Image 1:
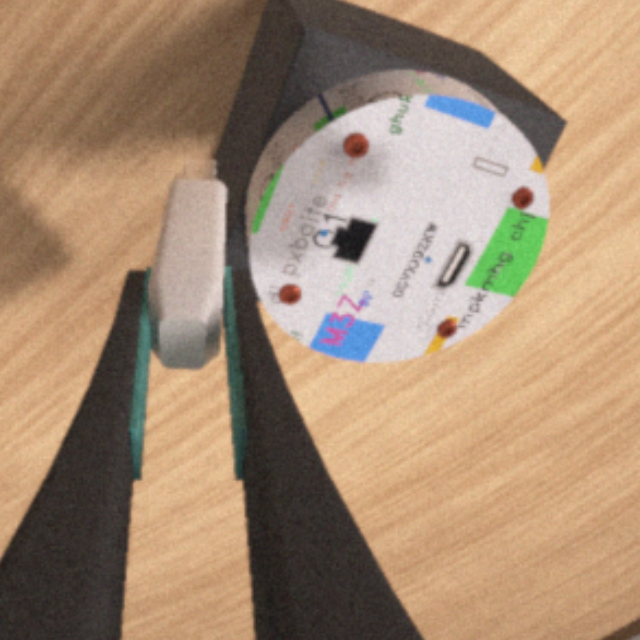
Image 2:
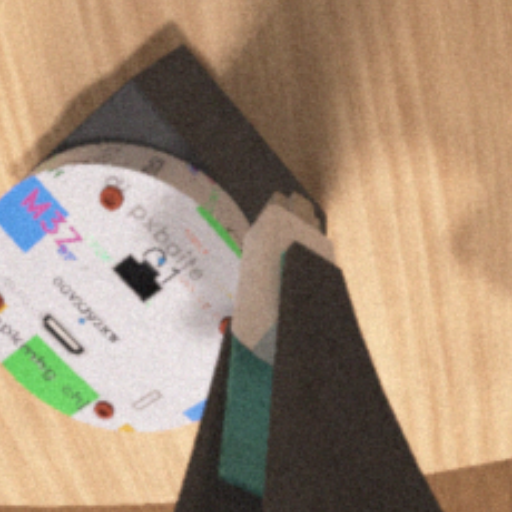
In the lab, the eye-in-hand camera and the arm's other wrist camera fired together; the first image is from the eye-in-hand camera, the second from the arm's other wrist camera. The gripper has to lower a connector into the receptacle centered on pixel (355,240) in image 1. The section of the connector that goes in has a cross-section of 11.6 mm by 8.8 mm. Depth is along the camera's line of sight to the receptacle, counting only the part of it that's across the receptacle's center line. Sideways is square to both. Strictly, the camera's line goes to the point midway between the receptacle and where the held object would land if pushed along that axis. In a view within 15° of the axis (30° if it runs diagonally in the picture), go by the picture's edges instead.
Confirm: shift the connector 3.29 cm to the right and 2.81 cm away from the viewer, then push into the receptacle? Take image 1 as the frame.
Not yet. Swing the connector's back end 2° away from the viewer, pivoting on its tip. Turn it 16° clockwise, as seen from its back end. Then make that move, and guide it straight in.
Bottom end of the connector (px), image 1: [200, 182]
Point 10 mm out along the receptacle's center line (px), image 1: [363, 263]
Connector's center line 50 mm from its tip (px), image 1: [185, 323]
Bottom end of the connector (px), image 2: [288, 216]
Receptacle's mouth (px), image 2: [137, 278]
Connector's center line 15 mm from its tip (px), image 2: [289, 243]
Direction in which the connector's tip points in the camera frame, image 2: [0.00, -0.34, 0.94]
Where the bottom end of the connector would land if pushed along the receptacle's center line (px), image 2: [290, 205]
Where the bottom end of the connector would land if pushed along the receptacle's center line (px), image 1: [200, 169]
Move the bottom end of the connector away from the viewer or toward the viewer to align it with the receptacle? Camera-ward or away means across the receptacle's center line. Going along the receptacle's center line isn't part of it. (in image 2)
Away
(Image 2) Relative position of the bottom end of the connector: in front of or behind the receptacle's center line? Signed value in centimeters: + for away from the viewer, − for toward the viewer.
-3.25
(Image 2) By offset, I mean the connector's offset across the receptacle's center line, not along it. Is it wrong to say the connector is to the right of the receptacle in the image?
No
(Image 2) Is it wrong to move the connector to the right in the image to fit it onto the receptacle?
Yes
